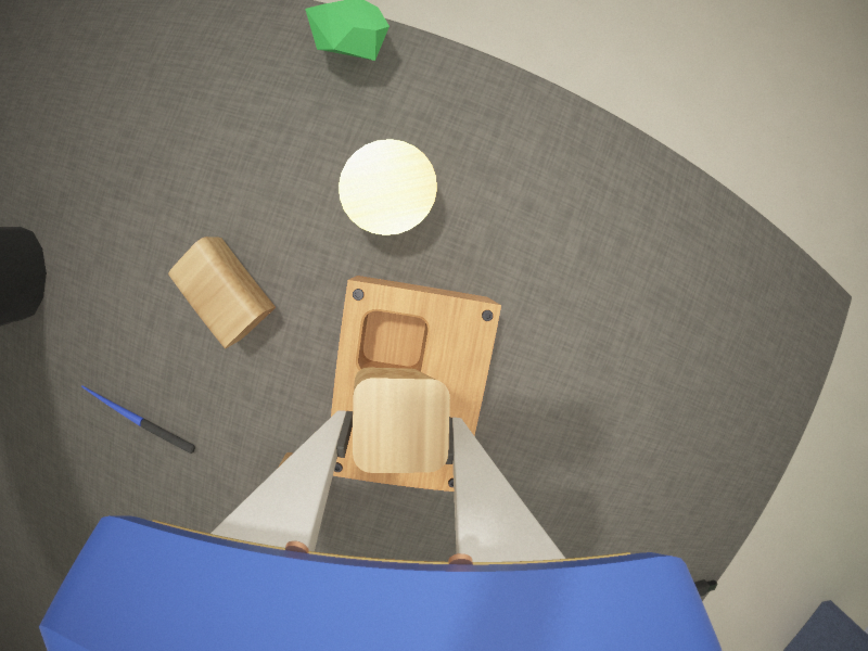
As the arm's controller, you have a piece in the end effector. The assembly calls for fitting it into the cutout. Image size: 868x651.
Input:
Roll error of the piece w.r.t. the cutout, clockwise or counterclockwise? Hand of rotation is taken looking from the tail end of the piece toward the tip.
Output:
Counterclockwise
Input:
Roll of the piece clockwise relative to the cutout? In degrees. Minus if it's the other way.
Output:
-7
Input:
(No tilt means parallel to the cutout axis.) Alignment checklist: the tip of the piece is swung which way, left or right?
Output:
left
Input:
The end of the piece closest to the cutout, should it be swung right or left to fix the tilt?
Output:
It should be swung right.
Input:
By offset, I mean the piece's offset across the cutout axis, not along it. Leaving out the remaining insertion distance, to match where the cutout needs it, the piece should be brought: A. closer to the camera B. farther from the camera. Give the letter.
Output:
A
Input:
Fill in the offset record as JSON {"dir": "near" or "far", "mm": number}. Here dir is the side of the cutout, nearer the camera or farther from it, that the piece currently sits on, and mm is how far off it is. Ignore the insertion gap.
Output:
{"dir": "far", "mm": 18.5}
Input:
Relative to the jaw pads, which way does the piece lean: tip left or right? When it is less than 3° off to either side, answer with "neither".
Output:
Left
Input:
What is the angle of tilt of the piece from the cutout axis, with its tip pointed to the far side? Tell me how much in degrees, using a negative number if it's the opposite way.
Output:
+13
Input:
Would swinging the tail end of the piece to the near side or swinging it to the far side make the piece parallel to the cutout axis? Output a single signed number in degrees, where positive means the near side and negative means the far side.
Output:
-13
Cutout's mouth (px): (392, 346)
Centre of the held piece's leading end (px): (389, 403)
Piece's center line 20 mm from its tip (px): (393, 411)
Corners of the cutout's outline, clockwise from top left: (365, 309), (430, 319), (419, 381), (356, 372)
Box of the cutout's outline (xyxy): [356, 309, 430, 381]
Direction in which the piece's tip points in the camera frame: [-0.20, 0.03, 0.98]
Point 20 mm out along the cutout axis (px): (390, 357)
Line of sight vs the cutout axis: 13°
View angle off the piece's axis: 9°
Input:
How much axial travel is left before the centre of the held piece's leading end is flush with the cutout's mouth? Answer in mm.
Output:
Unclear when looking along the axis: probably 14 to 34 mm. A look from the side would settle it.
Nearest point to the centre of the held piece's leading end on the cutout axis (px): (390, 358)
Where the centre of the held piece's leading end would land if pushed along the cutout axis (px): (391, 386)
